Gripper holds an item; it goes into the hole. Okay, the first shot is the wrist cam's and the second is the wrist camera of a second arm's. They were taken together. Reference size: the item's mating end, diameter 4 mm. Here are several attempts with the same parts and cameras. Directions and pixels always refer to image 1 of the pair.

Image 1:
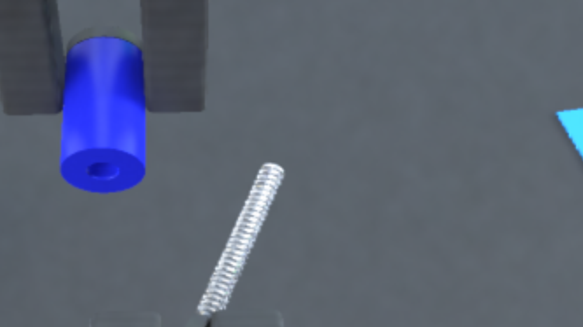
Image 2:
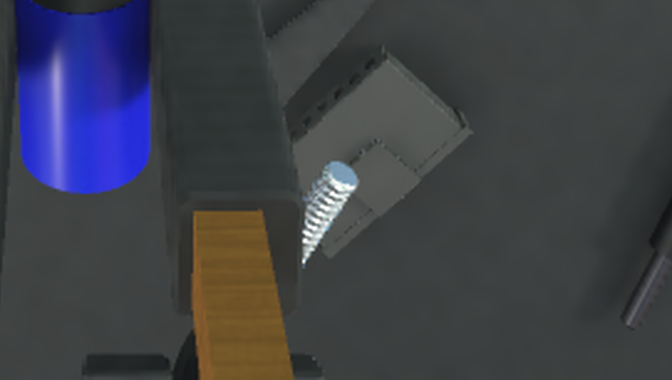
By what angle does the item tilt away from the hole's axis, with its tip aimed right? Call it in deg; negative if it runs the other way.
24

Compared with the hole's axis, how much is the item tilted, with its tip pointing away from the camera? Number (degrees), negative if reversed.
-1

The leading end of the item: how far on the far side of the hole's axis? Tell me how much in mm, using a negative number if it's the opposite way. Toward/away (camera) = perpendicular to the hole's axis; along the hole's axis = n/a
-1.9

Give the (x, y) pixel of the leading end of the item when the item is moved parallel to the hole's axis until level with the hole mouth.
(272, 160)

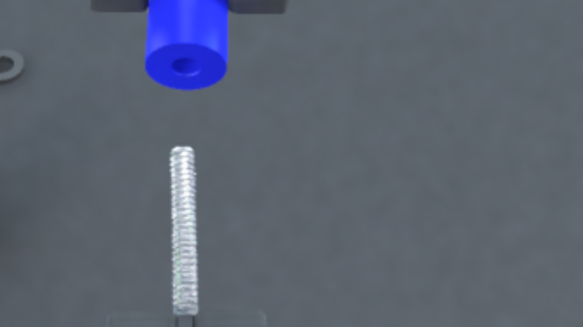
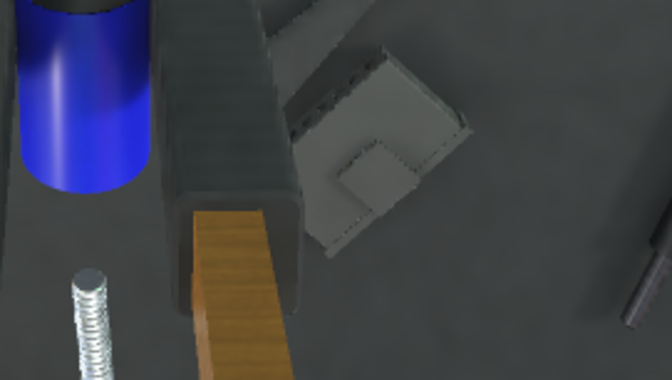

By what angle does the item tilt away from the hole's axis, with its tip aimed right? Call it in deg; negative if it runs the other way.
-3

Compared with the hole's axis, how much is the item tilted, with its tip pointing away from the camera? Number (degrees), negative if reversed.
-1

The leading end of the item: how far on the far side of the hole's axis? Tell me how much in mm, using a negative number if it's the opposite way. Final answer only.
-1.4

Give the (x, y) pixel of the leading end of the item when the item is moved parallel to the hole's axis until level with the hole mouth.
(186, 62)

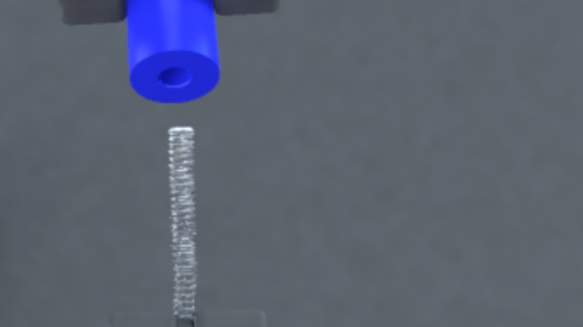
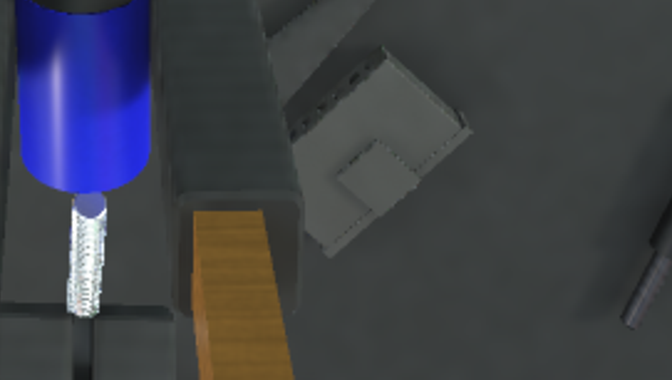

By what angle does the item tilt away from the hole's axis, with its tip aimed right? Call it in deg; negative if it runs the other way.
3

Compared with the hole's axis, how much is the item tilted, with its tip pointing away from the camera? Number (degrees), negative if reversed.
-23

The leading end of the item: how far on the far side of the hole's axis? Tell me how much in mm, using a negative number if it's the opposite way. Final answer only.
1.2

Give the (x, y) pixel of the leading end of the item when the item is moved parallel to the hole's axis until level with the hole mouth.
(177, 82)

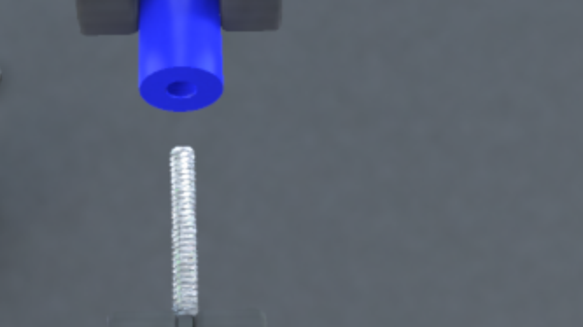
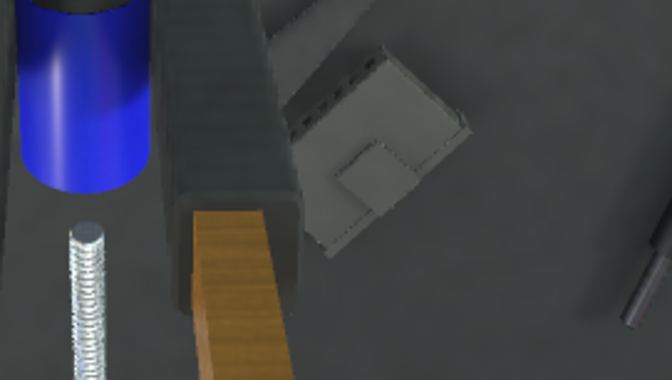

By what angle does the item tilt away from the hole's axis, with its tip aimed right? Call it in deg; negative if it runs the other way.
0

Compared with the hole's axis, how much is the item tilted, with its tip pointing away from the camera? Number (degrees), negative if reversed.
0

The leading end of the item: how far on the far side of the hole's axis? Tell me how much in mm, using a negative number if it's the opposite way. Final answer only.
0.0

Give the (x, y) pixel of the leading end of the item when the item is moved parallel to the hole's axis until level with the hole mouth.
(181, 89)
